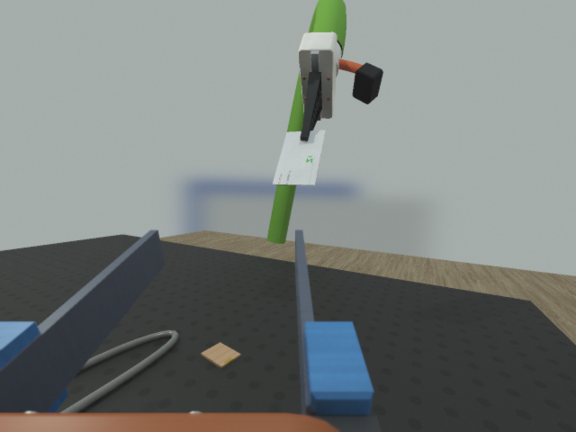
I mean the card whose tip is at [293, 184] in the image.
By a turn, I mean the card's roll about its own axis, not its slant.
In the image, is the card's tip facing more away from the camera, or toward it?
toward
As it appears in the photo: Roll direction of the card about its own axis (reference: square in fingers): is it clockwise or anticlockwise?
anticlockwise
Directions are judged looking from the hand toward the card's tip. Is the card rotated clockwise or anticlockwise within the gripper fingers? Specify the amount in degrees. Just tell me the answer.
8.8° clockwise
